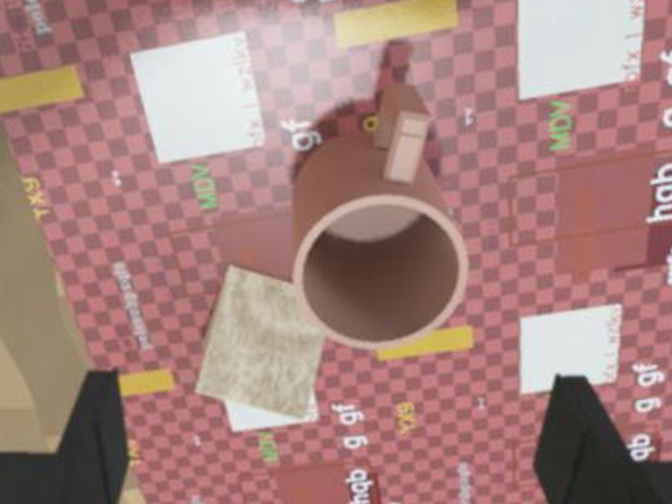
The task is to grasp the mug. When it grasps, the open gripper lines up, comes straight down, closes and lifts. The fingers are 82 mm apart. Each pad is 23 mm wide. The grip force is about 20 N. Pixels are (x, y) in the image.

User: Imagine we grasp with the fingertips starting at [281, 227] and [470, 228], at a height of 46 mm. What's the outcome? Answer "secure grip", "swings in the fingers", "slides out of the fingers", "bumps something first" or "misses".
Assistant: secure grip
